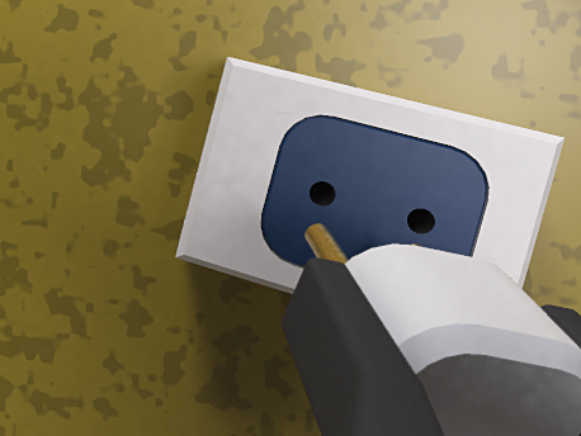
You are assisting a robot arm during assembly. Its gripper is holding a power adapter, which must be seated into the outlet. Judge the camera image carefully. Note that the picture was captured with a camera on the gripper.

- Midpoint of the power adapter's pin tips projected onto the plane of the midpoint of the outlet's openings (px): [350, 226]
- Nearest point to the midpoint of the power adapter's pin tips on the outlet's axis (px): [386, 220]

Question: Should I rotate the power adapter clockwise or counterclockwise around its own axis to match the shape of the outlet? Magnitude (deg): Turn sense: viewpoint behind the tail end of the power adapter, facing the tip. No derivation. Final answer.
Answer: Counterclockwise, 1 degree

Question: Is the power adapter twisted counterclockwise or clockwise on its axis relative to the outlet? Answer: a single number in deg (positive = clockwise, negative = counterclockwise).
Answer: 1

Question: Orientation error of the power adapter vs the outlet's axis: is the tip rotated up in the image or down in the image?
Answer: Up
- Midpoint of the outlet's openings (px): [370, 207]

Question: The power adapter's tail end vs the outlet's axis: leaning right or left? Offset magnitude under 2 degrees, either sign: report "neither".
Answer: Right
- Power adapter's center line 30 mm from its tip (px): [451, 361]

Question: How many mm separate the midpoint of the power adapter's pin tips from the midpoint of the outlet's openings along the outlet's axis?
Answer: Unclear when looking along the axis: about 7 to 25 mm. A side view would help.
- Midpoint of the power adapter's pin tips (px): [364, 242]
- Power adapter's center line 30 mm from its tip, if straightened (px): [405, 288]

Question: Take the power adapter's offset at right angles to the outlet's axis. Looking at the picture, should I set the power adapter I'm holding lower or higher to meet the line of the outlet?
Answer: higher
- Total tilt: 25 degrees
